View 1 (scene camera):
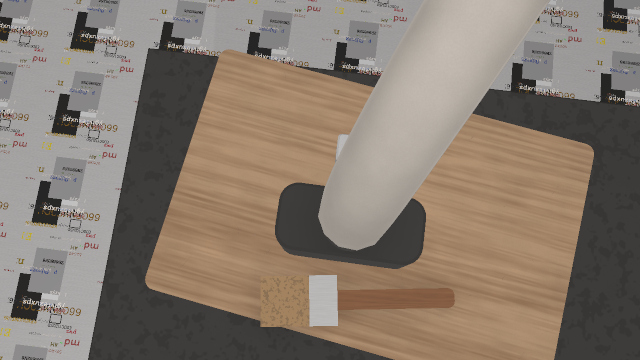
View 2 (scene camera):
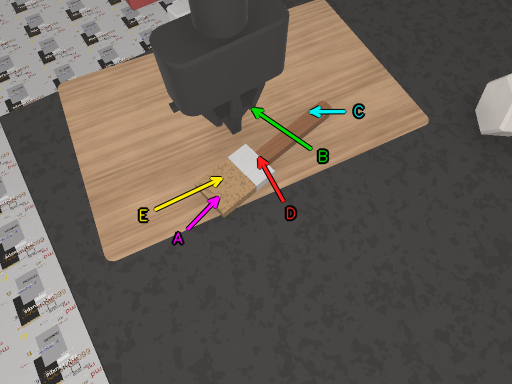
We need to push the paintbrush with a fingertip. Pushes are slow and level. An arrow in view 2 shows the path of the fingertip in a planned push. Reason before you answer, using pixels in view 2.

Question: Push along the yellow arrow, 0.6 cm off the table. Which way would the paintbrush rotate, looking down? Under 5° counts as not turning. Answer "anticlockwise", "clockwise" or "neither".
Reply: Center of mass: (260, 159)
Path: (155, 209) to (220, 178)
The line of the push goes through the center of mass.
That leaves almost no lever to turn it.
Answer: neither
